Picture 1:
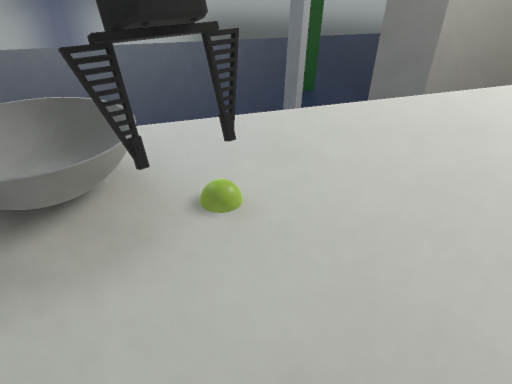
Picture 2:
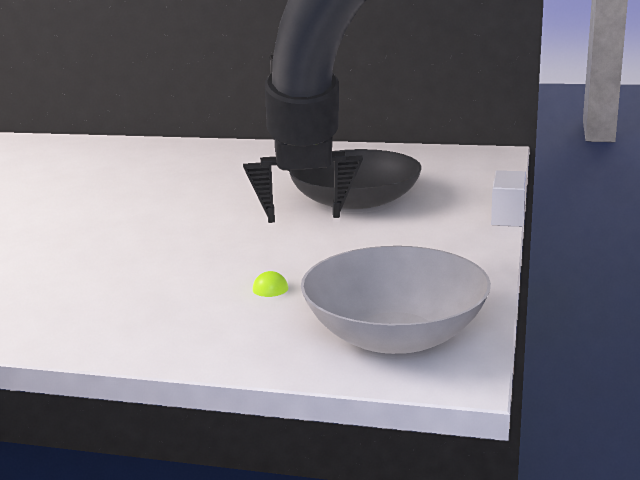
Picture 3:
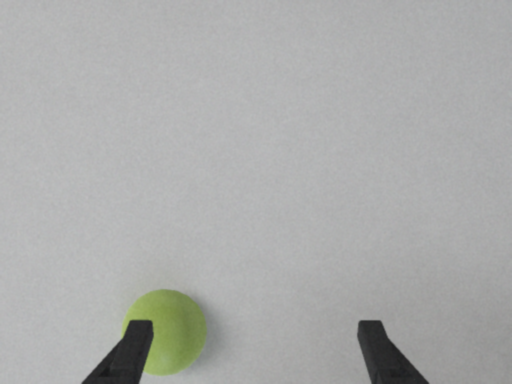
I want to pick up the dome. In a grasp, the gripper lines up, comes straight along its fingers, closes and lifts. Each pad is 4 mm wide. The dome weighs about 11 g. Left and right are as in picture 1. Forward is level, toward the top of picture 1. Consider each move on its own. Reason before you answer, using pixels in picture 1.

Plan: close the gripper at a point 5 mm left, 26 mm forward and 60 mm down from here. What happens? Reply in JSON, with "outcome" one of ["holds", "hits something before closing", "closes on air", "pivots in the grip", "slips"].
Open fingertips: (159, 214) and (224, 188)
Their height above the table: 13 mm
Way in: a finger hits the dome at (221, 180).
Answer: {"outcome": "hits something before closing"}

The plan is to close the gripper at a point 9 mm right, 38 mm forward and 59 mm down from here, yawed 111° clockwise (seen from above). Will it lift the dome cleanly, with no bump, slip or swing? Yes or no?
Open fingertips: (203, 175) and (220, 213)
Their height above the table: 13 mm
Way in: clear.
The fingers overlap it by 7 mm from their tips.
They meet a corner or a slope.
That's too steep for friction to hold.
Answer: No
